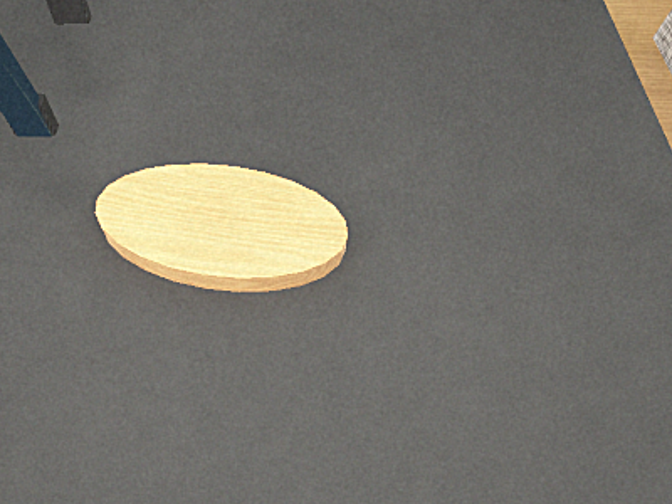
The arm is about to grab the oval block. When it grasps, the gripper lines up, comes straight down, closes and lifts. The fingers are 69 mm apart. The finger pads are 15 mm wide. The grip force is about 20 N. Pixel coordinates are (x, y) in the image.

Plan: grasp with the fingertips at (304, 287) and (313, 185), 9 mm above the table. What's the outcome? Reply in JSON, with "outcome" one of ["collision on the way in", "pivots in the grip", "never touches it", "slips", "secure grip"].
{"outcome": "secure grip"}
